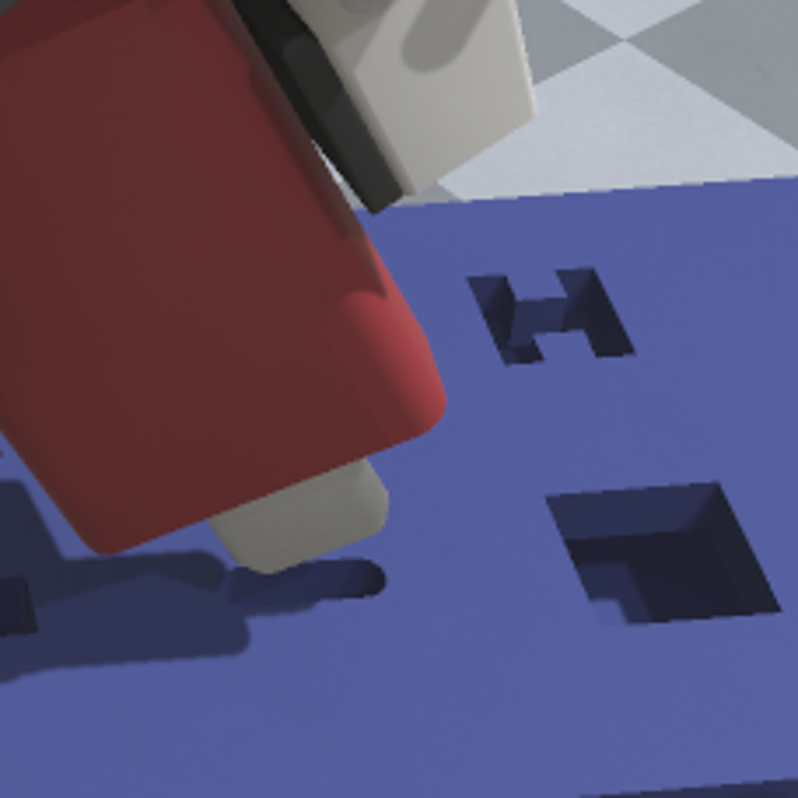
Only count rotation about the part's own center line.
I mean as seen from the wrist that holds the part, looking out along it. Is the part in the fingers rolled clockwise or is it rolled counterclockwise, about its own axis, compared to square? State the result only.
Clockwise

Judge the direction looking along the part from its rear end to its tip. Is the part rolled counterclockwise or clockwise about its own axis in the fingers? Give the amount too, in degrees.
Clockwise, 15°

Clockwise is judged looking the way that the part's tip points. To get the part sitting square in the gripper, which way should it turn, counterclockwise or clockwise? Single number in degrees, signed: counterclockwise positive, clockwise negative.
15
